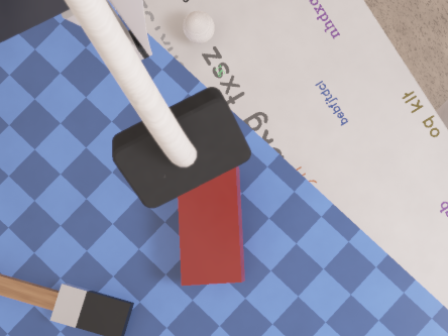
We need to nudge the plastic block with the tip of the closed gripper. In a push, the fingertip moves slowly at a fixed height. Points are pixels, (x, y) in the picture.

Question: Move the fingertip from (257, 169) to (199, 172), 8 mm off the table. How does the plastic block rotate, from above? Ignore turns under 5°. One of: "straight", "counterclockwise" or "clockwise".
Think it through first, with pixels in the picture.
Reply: In the picture, it goes mostly left.
The center of mass is at (211, 224).
The push's line passes above the center of mass.
Pushing left, above the center of mass, turns it counterclockwise.
Answer: counterclockwise
